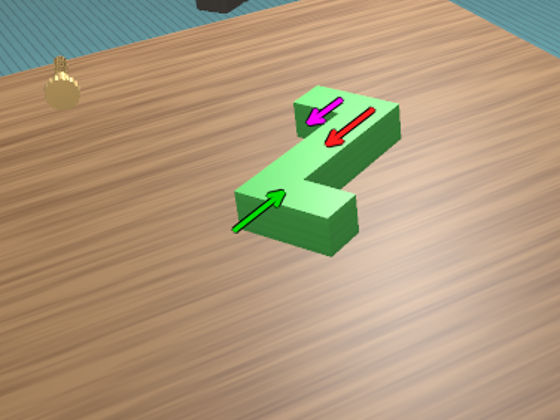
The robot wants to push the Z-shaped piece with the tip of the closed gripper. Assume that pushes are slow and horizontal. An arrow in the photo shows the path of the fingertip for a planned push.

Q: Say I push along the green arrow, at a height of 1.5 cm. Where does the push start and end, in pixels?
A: From (235, 229) to (282, 192)

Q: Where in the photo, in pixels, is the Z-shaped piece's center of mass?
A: (324, 163)

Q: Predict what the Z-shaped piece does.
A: It slides along with almost no turn.
